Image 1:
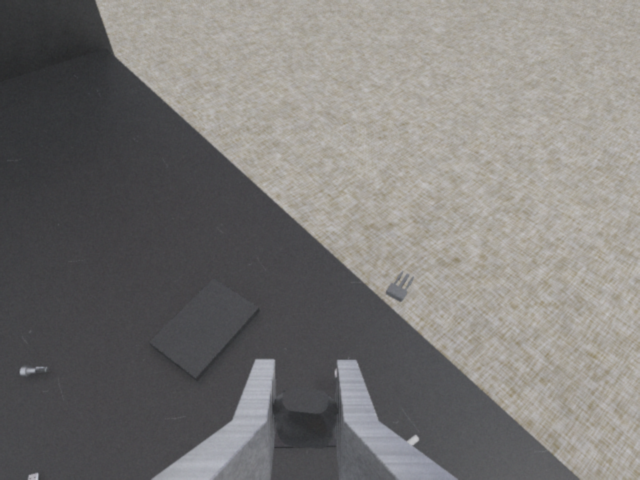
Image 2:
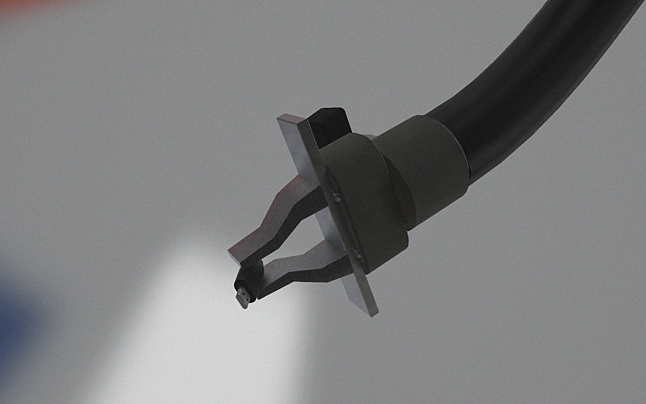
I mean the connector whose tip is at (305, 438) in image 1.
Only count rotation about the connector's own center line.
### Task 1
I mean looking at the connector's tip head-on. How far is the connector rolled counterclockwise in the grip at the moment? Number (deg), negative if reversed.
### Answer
6

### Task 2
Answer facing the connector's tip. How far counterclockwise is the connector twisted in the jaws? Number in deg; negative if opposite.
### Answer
6
